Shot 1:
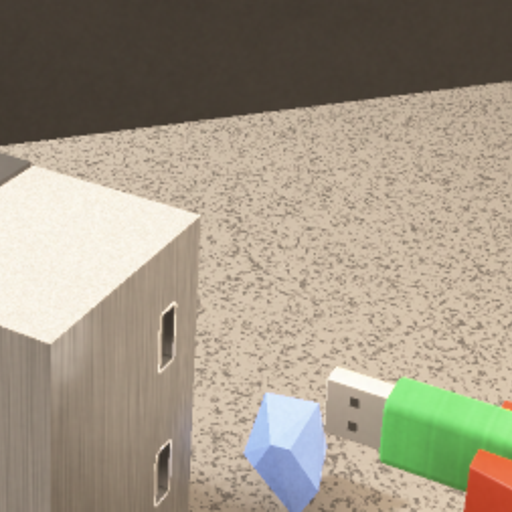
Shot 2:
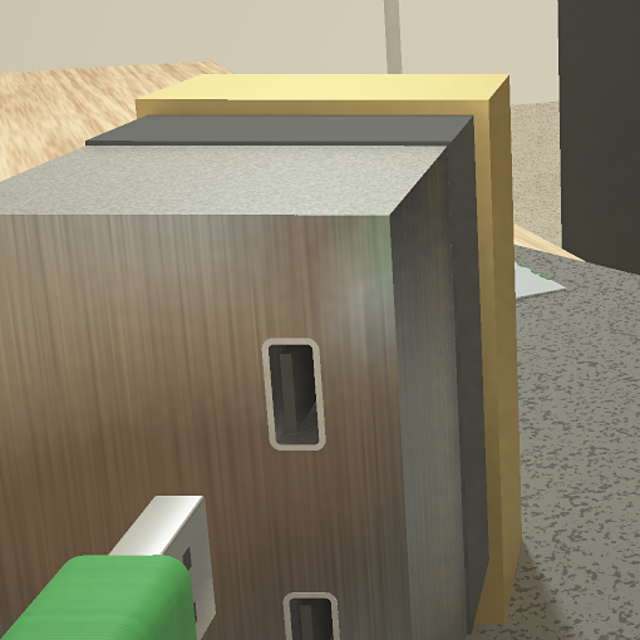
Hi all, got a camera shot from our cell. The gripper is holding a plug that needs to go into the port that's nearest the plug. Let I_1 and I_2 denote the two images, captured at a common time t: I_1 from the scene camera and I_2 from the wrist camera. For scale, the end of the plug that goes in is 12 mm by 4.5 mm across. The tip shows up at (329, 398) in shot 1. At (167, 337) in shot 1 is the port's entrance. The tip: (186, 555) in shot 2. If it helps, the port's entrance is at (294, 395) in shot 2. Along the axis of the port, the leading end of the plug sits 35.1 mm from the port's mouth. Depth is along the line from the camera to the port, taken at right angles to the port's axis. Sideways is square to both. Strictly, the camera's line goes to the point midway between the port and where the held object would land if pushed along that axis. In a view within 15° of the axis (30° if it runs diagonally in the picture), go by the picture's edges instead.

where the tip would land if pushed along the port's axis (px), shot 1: (167, 341)
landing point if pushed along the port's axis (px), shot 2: (294, 402)
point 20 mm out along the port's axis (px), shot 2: (239, 470)
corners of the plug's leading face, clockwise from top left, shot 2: (154, 494), (205, 494), (216, 614), (167, 614)
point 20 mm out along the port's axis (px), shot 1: (257, 369)
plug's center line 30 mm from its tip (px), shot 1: (486, 451)
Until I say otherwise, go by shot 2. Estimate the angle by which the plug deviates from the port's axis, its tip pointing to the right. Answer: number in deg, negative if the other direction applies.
-1
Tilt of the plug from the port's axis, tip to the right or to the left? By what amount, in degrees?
left, 1°
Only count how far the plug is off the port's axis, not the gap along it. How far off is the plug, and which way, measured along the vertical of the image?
0.9 mm toward the bottom
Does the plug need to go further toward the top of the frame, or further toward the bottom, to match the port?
Further toward the top
